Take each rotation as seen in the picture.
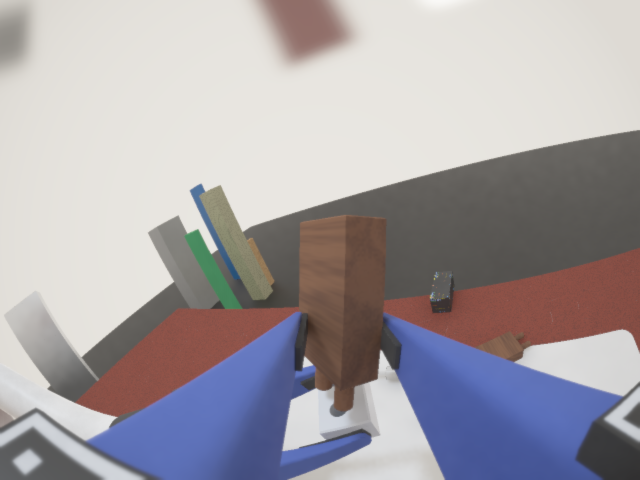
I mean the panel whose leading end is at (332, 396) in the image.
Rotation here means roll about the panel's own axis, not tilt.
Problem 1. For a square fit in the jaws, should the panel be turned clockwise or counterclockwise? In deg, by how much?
clockwise, 26°
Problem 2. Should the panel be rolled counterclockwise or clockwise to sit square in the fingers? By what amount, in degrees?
clockwise, 26°
